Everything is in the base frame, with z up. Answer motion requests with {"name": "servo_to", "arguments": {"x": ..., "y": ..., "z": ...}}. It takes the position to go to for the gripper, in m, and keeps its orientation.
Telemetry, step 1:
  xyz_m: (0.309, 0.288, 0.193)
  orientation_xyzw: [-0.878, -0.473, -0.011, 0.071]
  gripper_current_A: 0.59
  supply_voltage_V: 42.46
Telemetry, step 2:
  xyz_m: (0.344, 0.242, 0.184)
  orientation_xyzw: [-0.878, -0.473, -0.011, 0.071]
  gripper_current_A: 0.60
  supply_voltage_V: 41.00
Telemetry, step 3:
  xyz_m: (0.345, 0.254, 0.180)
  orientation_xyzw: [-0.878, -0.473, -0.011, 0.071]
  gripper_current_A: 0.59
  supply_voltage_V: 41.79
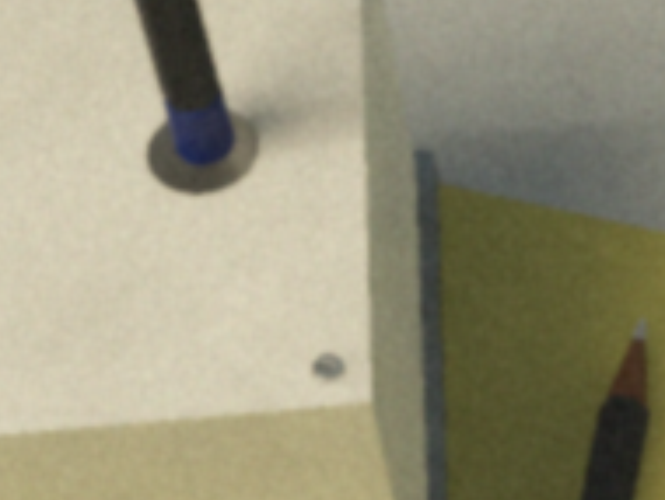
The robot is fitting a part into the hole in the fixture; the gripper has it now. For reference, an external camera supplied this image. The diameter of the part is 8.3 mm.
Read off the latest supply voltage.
41.79 V
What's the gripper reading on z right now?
0.180
